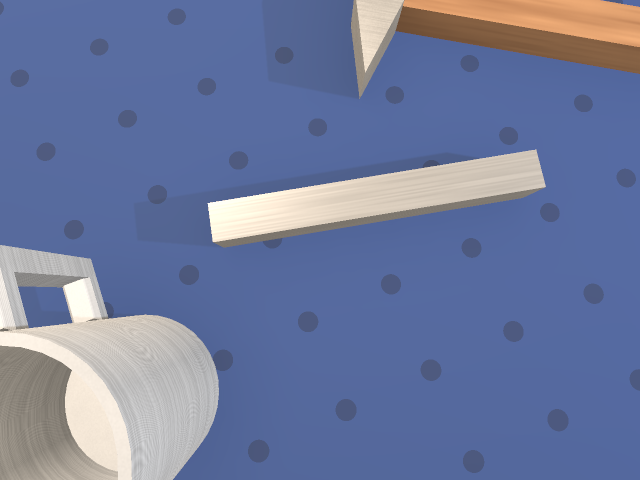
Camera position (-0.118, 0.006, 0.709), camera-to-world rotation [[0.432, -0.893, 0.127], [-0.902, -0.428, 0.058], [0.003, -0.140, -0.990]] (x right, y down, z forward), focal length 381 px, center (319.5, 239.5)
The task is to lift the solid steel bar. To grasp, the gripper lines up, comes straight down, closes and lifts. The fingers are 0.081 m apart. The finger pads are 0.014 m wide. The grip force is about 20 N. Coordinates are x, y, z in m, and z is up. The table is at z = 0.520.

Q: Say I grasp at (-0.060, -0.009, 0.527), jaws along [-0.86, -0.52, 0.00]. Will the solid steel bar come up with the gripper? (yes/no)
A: yes
